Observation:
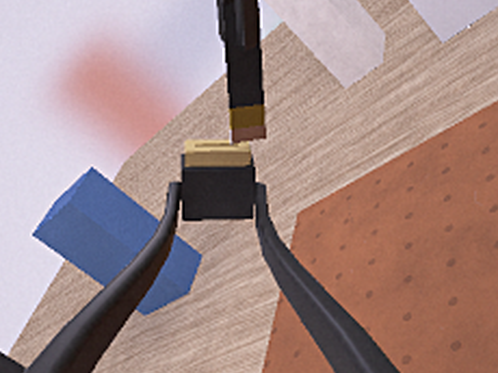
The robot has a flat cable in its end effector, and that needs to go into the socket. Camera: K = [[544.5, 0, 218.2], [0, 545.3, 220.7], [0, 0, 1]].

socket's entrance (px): (217,144)
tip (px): (249,140)
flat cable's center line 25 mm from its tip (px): (243,52)
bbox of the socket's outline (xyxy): [195, 143, 239, 146]
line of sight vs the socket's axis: 63°
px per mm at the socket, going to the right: 3.4
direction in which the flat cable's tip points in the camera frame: [0.08, 0.96, 0.27]
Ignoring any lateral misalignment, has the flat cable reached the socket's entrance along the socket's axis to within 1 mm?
yes
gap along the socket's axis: 1.0 mm
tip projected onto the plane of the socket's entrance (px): (248,143)
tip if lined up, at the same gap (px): (217,141)
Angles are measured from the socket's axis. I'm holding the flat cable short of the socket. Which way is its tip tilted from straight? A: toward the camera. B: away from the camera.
A
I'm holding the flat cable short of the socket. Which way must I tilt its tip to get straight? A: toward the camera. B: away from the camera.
B
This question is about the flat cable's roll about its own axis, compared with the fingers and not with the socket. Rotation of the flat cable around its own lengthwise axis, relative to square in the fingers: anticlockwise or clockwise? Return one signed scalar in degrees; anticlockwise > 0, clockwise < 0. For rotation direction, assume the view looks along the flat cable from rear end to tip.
-8
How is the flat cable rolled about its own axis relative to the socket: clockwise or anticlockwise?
anticlockwise
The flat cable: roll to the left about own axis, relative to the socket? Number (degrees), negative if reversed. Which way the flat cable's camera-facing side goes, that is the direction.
-29
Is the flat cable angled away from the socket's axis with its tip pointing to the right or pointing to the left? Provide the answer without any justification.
right
